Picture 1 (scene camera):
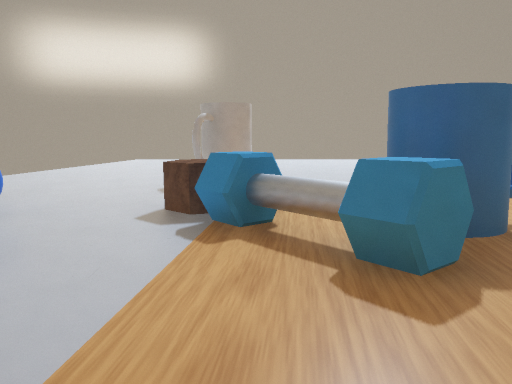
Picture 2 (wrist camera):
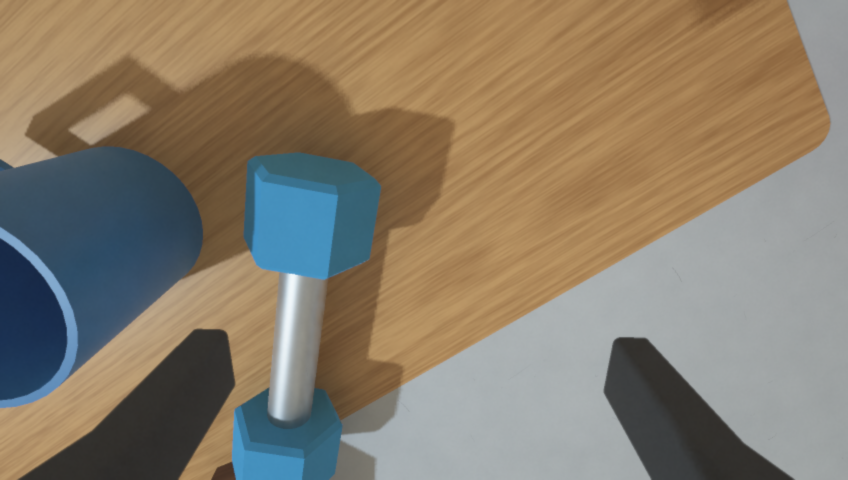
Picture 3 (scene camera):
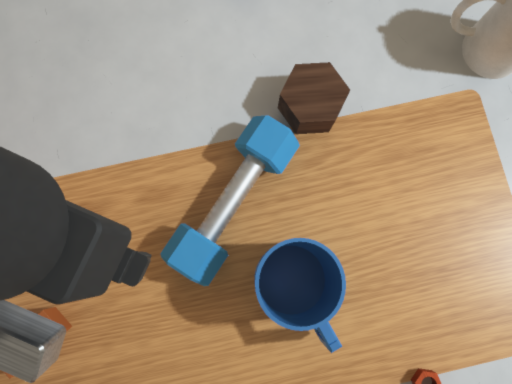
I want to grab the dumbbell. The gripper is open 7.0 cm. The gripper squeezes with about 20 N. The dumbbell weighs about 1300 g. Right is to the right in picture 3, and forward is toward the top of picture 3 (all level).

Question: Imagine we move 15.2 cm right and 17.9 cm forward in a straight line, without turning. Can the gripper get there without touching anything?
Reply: Yes.
